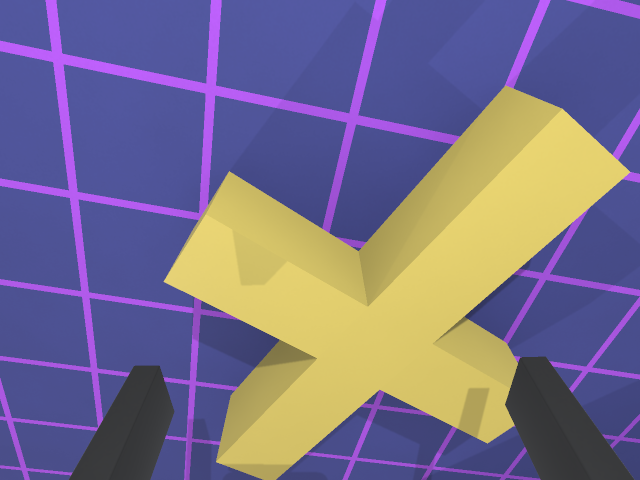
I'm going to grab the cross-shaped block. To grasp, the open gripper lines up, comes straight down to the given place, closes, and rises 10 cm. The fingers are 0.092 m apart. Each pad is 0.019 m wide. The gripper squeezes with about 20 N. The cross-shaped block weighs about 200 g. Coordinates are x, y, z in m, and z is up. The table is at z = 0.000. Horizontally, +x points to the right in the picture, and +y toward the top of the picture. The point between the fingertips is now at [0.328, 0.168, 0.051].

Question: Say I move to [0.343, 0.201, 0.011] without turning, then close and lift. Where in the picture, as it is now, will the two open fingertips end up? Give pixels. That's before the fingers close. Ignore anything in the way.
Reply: [234, 214] and [527, 207]

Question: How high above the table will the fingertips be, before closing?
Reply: 0.011 m

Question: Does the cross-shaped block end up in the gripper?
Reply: No.

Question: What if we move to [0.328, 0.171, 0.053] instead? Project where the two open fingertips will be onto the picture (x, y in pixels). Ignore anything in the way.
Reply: [164, 389] and [516, 381]

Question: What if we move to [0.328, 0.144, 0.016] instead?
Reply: [210, 356] and [456, 351]
